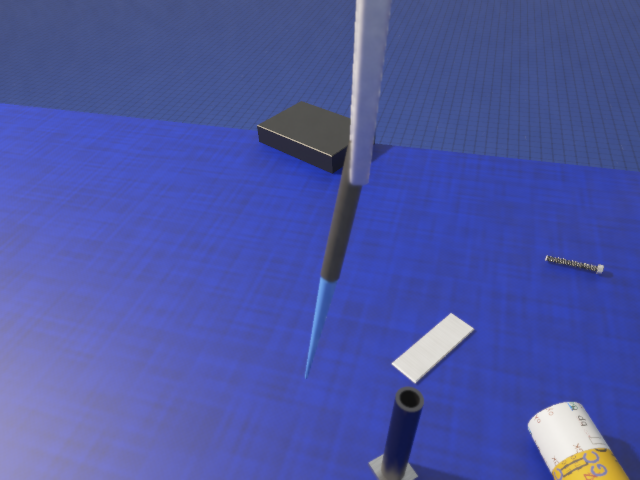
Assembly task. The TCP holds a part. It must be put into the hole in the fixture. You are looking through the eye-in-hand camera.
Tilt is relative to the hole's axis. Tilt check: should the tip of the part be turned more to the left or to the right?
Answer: right
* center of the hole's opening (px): (409, 398)
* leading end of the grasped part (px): (306, 377)
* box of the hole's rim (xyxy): [399, 389, 420, 407]
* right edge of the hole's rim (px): (420, 400)
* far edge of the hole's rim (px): (409, 390)
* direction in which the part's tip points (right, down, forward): [-0.16, 0.77, 0.62]
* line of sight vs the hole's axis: 35°
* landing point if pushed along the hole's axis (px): (306, 386)
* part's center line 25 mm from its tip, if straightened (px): (306, 334)
